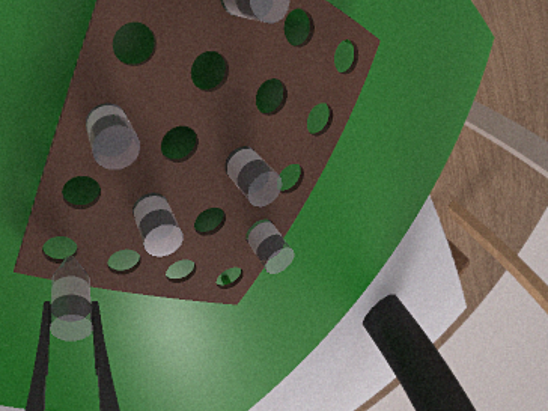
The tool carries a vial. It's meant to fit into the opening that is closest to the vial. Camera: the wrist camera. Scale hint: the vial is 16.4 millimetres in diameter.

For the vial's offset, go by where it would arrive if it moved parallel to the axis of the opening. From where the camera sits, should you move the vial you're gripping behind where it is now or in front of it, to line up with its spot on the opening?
In front

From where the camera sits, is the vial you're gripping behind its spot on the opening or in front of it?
Behind

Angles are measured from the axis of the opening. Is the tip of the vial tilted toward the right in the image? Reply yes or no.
yes

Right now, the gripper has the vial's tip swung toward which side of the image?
Right

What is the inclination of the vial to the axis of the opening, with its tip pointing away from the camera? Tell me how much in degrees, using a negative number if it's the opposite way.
1

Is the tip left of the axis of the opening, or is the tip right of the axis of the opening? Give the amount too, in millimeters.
5 mm right
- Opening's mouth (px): (60, 250)
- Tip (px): (70, 258)
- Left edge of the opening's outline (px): (42, 251)
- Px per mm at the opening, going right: 2.1
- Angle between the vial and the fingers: 0 degrees
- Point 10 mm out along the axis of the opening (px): (60, 264)
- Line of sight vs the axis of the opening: 40 degrees
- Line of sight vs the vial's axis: 40 degrees
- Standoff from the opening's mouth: 3 mm
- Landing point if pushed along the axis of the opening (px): (70, 253)
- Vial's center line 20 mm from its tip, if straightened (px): (72, 288)
